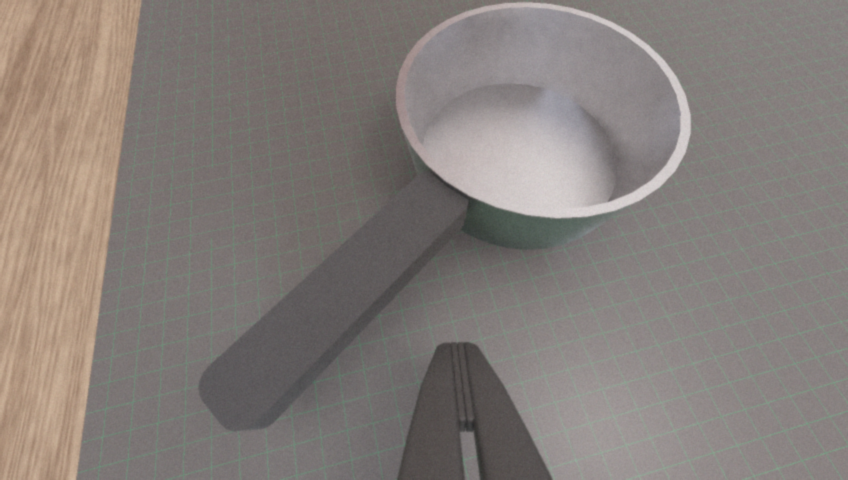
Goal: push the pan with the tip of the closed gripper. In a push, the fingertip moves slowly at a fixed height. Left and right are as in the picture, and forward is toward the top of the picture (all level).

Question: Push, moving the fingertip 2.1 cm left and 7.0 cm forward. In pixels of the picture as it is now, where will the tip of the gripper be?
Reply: (398, 167)

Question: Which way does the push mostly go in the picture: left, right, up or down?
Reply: up

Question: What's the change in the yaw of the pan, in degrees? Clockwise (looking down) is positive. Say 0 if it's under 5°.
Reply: 28

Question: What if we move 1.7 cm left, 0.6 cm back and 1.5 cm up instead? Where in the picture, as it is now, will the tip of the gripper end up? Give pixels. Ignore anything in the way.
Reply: (398, 360)
